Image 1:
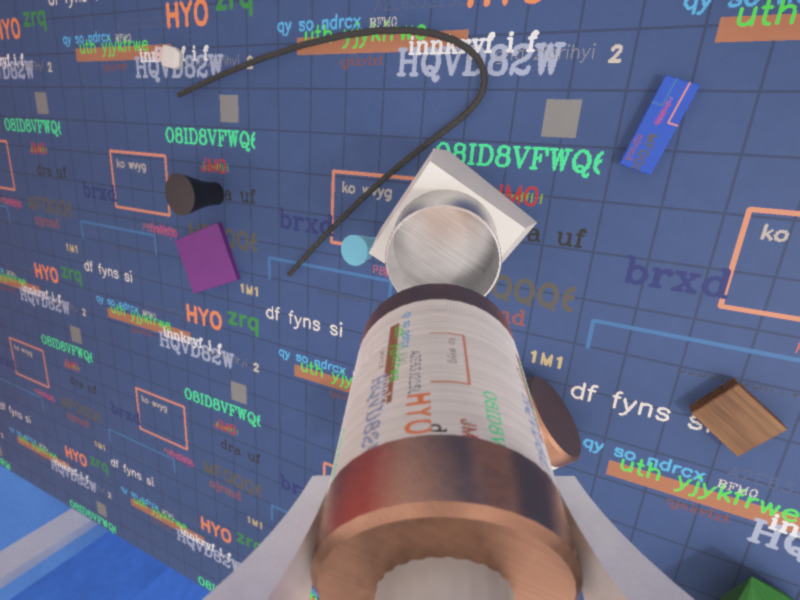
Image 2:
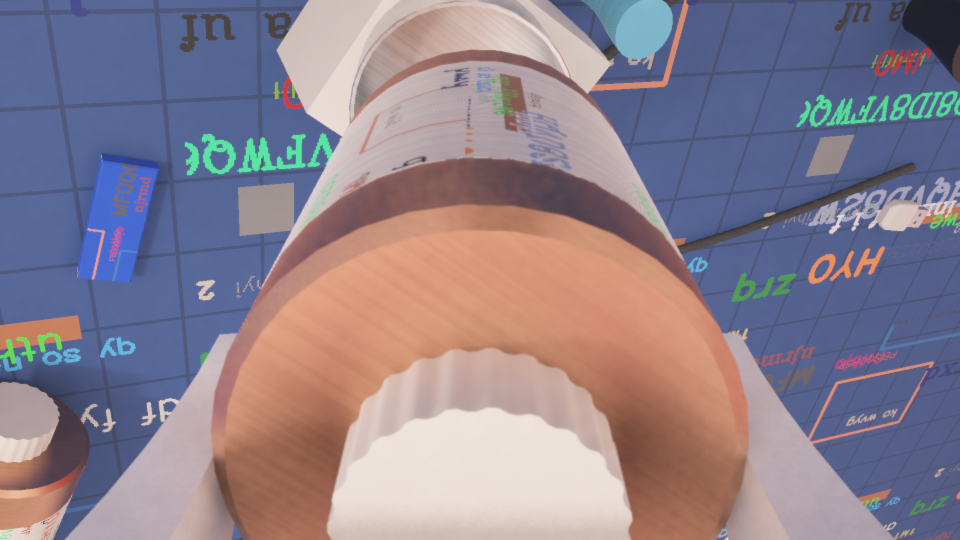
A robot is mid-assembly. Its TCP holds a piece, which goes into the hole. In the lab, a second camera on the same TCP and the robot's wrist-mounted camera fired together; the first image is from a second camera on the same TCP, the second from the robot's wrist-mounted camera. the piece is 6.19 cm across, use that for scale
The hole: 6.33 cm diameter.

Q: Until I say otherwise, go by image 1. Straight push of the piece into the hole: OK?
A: Not yet. Swing the piece's back end 4 degrees left, pivoting on its leading end. Shift the piece 0.1 cm left and 0.5 cm toward the camera. Then guide it straight in.
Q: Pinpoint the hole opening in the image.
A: [442, 262]
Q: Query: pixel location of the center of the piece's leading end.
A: [436, 346]
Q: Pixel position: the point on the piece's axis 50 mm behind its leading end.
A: [439, 439]
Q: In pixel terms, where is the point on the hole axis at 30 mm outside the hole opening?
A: [440, 285]
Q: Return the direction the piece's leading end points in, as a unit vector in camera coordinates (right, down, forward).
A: [0.05, -0.50, 0.87]
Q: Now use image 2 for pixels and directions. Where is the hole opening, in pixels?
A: [463, 117]
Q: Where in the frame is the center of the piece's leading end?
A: [480, 196]
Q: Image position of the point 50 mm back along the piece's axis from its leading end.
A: [480, 297]
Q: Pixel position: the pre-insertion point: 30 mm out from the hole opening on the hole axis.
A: [468, 149]
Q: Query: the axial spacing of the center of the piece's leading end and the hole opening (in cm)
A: 7.8 cm
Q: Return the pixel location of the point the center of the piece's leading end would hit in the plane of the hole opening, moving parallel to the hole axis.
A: [463, 100]
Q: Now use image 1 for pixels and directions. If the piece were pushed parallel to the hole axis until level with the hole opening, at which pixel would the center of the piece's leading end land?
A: [442, 270]
